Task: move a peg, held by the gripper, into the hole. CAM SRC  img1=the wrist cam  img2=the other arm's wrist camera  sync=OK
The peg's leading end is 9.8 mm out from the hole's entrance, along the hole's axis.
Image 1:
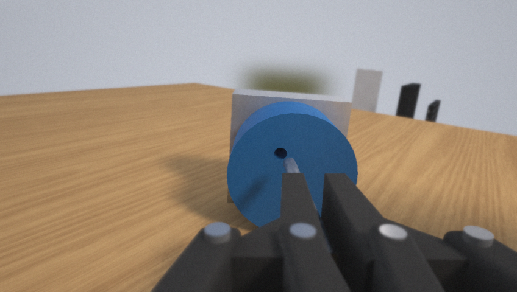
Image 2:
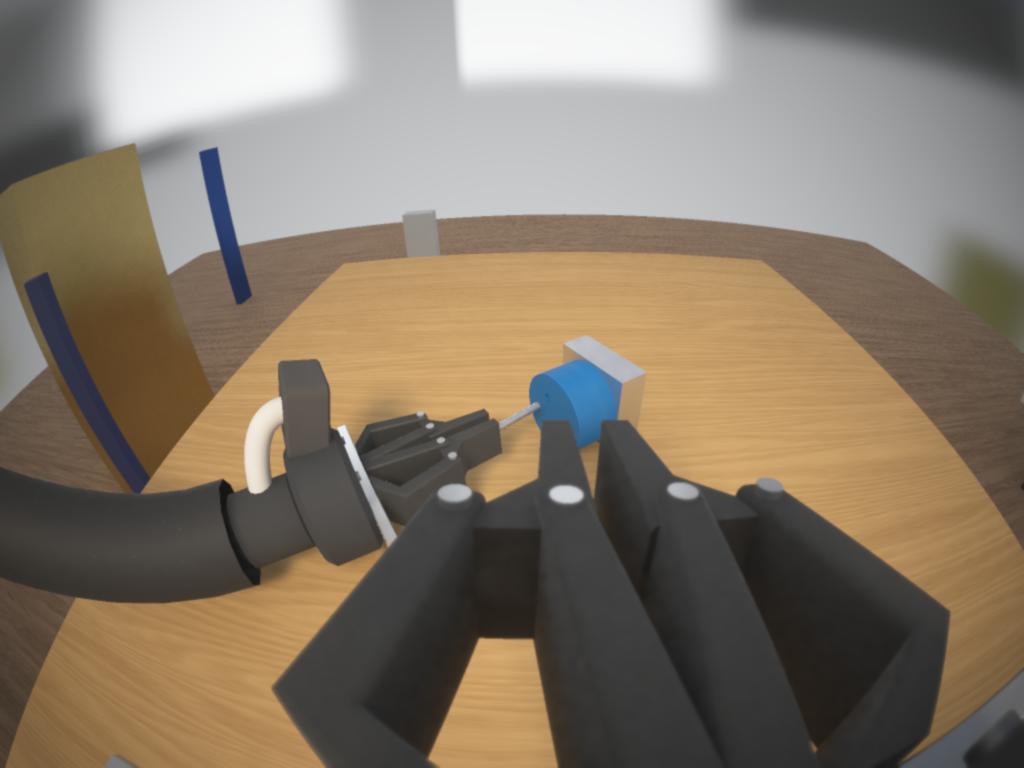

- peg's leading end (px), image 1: (289, 163)
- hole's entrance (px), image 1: (280, 153)
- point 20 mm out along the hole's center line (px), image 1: (283, 171)
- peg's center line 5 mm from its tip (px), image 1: (291, 168)
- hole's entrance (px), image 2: (547, 397)
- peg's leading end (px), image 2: (537, 405)
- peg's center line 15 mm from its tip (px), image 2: (519, 415)
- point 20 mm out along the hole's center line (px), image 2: (522, 408)
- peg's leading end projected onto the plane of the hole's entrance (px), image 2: (550, 400)
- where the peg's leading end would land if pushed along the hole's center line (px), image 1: (287, 155)
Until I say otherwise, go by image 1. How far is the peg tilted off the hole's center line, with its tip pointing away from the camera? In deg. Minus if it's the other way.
-4.5
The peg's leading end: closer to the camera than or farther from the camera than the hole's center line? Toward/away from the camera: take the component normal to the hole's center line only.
farther
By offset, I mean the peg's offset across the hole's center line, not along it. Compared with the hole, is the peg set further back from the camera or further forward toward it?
Further back
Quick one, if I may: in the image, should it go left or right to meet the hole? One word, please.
left
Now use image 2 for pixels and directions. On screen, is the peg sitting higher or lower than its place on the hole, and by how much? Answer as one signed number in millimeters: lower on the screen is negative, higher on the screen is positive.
-2.3 mm
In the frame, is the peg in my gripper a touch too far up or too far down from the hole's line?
down
